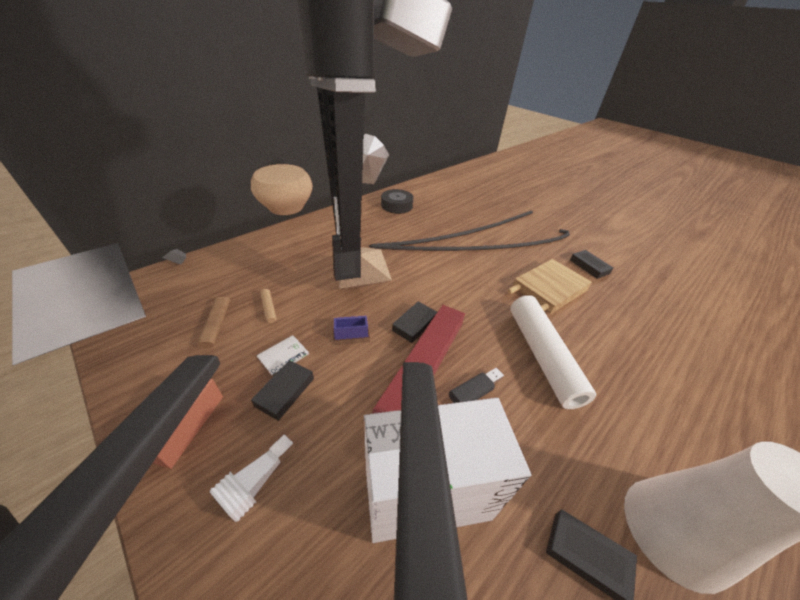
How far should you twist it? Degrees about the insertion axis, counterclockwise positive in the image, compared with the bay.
-11
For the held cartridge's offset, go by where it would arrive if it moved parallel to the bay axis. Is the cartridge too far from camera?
Yes
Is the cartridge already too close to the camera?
No
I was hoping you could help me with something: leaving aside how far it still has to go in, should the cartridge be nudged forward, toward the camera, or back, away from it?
forward
